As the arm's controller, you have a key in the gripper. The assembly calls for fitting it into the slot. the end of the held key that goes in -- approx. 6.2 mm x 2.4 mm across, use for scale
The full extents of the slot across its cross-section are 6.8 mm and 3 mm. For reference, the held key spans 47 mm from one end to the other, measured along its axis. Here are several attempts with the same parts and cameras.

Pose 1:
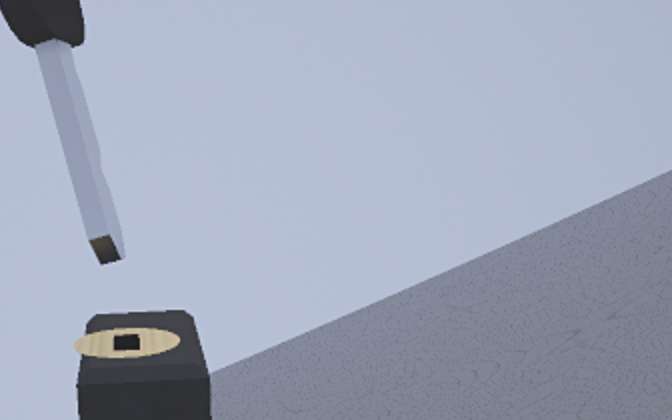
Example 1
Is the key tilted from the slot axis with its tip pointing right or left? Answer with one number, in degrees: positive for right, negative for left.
12.3
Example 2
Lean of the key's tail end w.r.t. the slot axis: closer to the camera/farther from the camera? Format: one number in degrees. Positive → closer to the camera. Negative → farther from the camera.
-8.4
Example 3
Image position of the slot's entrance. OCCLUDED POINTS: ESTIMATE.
[126, 342]

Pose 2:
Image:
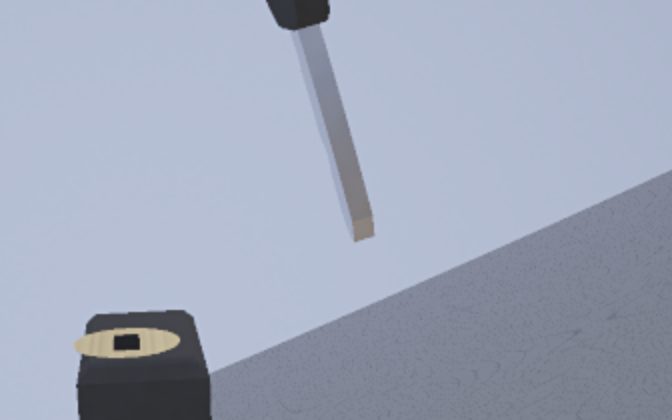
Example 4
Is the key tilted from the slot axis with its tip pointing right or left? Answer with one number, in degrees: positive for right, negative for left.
14.8
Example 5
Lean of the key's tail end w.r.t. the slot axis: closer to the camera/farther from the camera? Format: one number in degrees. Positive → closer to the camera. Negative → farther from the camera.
6.5
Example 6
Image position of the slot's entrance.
[126, 342]

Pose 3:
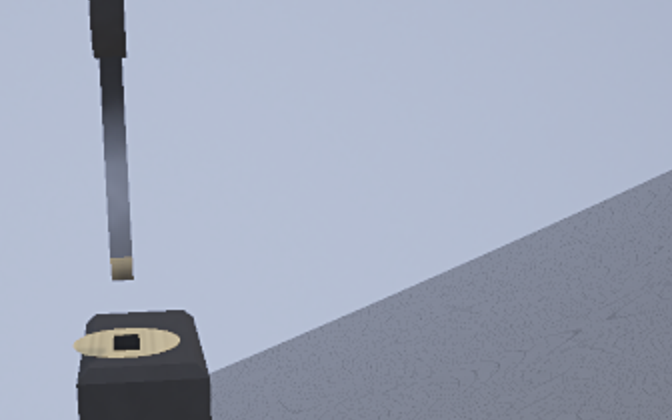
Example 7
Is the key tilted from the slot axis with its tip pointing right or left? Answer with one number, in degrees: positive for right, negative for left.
0.0
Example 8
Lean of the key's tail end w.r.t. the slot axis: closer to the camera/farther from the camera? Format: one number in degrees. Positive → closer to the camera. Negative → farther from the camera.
0.0
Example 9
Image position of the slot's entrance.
[126, 342]

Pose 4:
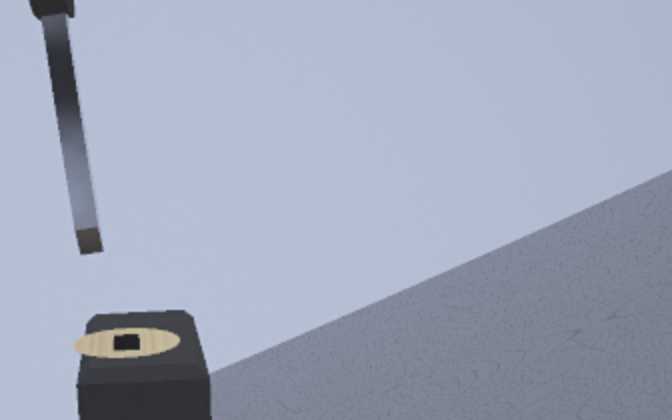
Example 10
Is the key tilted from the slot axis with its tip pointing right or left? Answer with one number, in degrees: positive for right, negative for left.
5.5
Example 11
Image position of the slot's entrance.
[126, 342]

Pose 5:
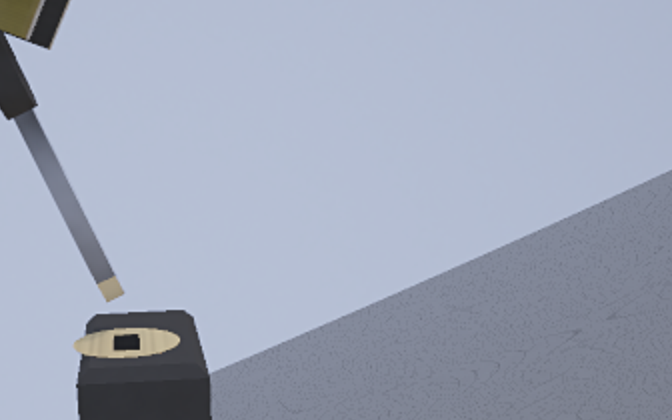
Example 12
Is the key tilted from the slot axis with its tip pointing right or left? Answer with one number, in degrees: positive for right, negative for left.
22.7
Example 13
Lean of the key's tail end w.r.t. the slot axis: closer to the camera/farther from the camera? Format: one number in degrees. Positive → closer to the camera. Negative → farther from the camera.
1.1
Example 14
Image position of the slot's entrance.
[126, 342]

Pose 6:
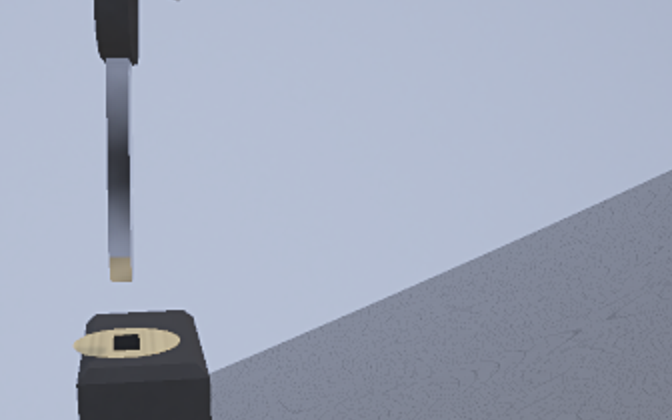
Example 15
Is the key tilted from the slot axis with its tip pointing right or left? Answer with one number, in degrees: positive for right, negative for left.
-2.3
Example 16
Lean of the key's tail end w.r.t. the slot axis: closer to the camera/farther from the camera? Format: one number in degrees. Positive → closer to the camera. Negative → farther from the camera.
-5.3
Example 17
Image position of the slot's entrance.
[126, 342]

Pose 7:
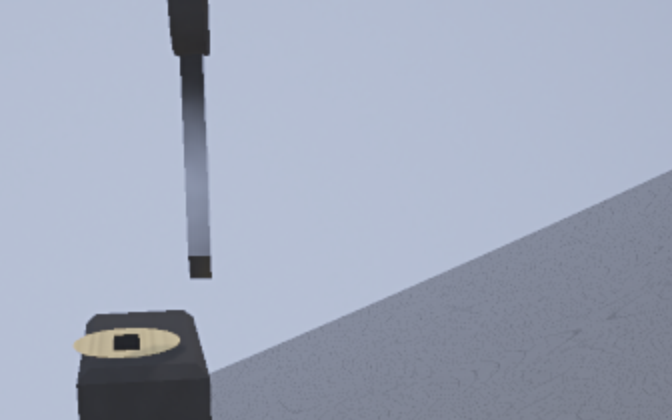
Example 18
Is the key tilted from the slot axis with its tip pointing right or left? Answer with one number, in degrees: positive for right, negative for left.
-0.1
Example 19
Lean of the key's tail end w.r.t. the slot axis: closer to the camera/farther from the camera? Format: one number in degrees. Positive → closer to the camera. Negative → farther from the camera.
0.1
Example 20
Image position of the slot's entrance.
[126, 342]

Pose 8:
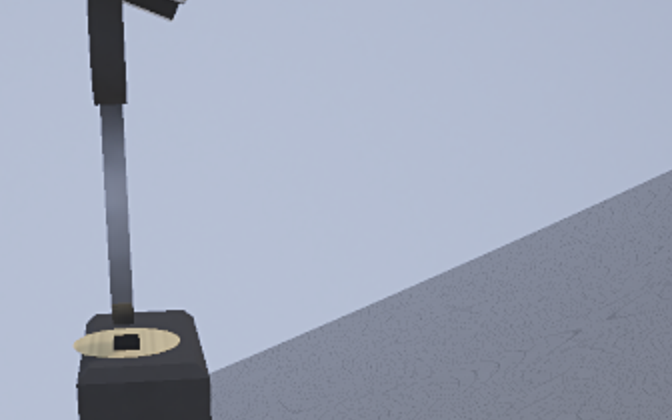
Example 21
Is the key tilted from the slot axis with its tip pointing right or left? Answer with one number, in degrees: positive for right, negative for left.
0.0
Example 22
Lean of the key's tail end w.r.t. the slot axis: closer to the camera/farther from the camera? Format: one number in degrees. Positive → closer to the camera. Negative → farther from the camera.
-0.2
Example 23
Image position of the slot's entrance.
[126, 342]
